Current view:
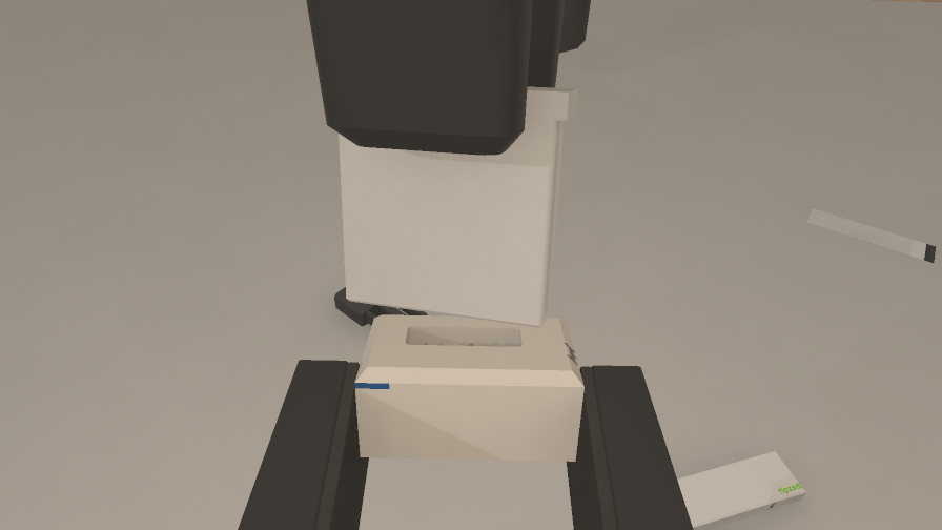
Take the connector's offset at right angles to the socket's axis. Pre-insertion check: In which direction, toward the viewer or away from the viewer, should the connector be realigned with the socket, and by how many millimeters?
Away from the viewer, 36.6 mm

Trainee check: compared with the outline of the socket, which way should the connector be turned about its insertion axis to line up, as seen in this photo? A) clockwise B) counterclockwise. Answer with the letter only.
B

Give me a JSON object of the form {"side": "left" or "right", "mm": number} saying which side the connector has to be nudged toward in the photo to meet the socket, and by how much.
{"side": "right", "mm": 1.9}

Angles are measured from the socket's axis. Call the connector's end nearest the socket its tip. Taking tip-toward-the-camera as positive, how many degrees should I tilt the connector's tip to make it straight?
-6 degrees
